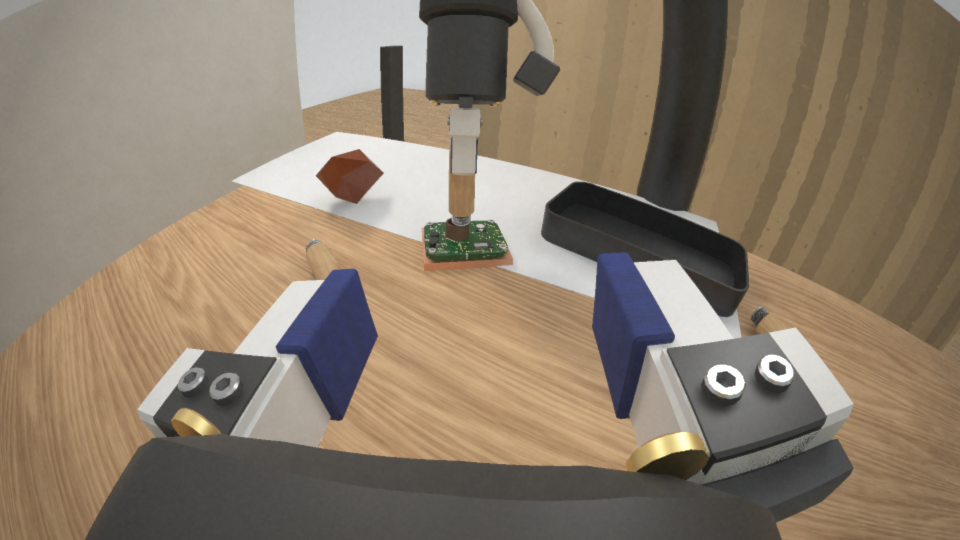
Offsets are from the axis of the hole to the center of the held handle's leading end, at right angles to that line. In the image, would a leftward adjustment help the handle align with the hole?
Yes

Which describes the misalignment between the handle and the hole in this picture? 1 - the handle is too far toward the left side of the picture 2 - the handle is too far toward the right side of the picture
2

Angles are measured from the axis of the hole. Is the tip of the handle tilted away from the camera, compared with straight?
Yes

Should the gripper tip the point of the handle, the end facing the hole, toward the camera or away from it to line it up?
Toward the camera

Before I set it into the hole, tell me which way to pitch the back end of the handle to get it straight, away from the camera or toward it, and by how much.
Away from the camera by 11°
